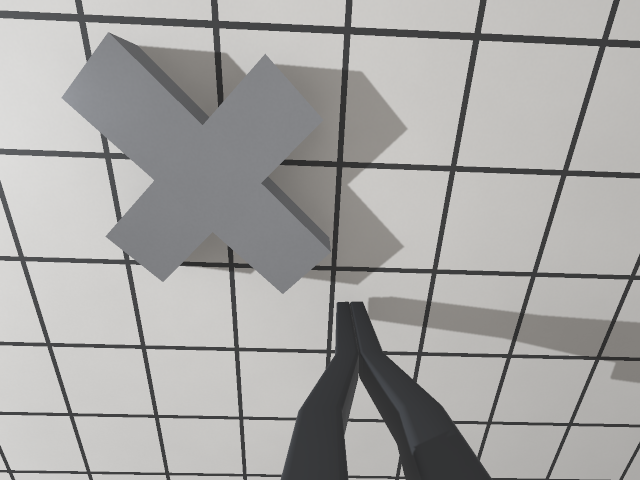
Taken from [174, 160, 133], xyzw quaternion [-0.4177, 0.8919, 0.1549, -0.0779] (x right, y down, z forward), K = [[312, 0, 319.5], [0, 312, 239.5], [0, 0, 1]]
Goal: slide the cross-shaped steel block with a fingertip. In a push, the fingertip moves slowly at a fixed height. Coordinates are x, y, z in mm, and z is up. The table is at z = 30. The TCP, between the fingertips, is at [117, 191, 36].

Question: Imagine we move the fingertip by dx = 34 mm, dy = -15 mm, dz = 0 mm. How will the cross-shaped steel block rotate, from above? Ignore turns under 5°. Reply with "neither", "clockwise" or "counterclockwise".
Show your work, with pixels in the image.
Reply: The push goes from [349, 313] to [322, 219].
In the image, it goes mostly up.
The center of mass is at [215, 178].
The push's line passes right of the center of mass.
Pushing up, right of the center of mass, turns it counterclockwise.
Answer: counterclockwise

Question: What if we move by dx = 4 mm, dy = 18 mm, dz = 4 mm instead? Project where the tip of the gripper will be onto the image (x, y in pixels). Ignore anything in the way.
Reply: [303, 340]
